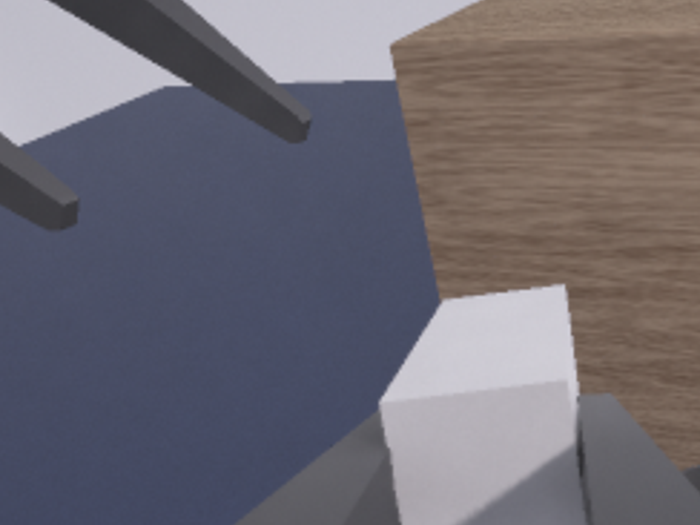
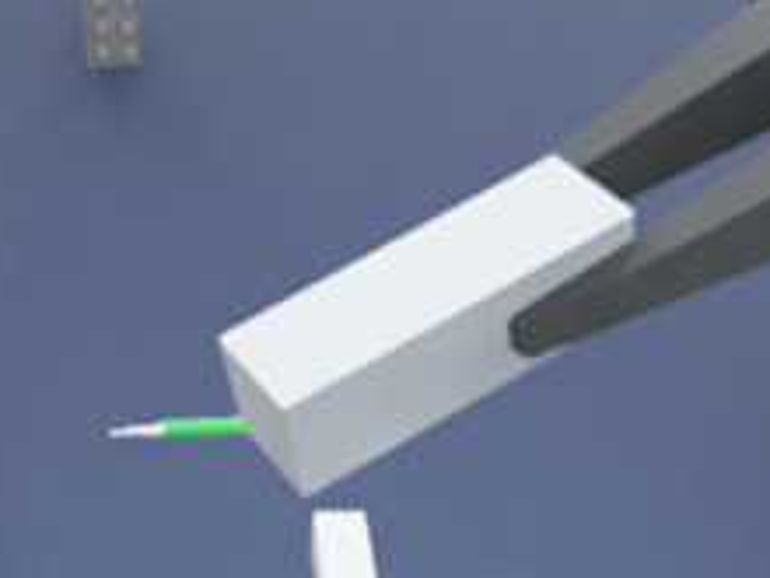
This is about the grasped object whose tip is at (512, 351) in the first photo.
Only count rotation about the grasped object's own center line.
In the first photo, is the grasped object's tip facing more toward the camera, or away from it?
Away
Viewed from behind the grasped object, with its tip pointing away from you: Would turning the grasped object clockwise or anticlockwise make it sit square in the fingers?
Clockwise
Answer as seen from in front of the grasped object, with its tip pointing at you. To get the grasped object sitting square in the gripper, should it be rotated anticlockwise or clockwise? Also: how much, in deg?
Anticlockwise, 4°
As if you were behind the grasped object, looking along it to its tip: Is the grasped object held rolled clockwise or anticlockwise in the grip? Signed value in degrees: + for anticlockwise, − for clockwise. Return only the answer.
4
